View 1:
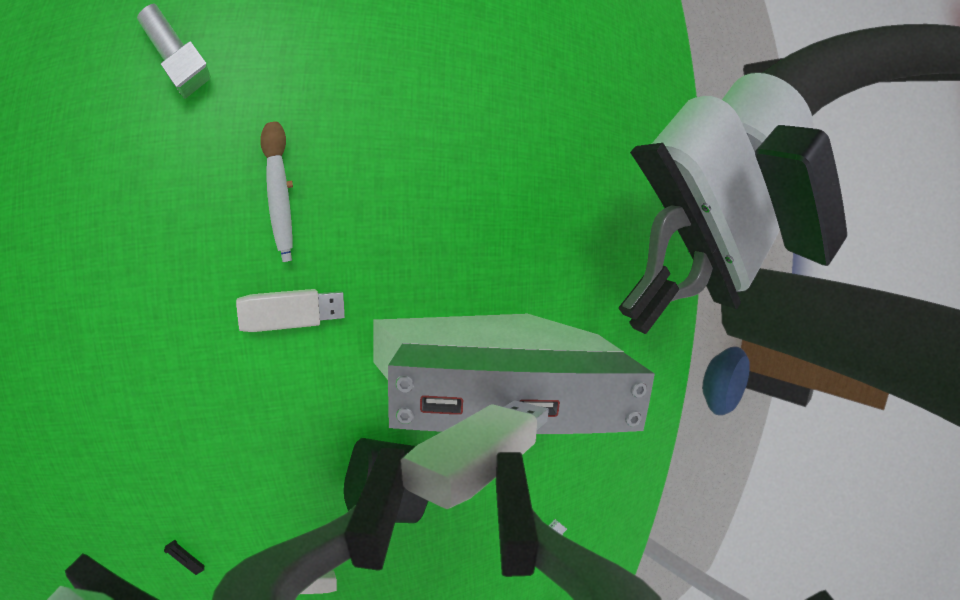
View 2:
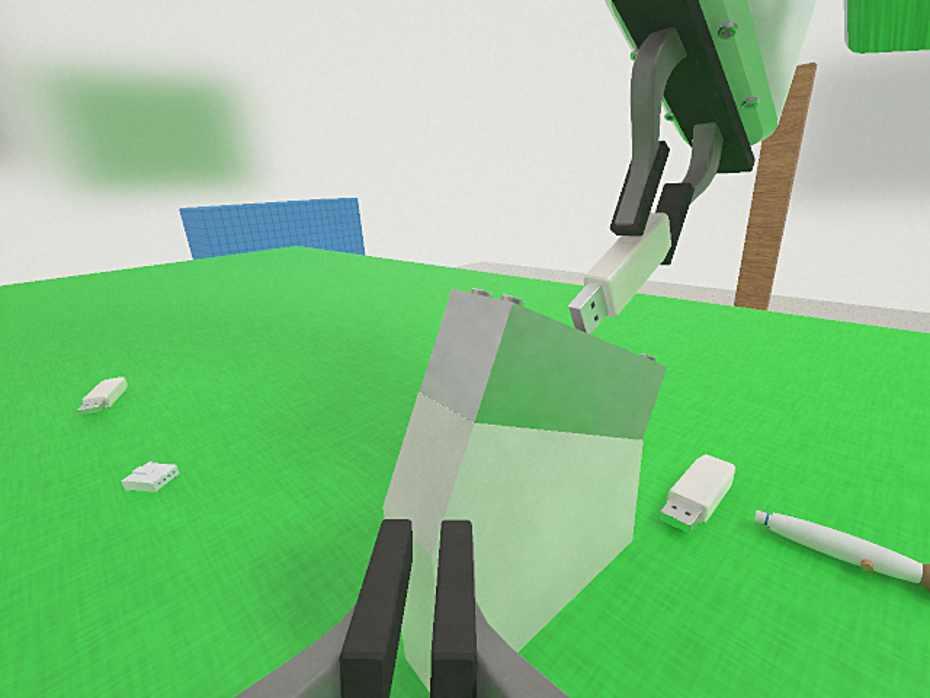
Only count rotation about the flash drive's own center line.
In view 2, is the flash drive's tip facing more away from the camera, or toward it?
Toward

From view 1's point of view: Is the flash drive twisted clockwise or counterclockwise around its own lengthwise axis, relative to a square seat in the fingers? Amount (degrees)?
Clockwise, 1.0 degrees
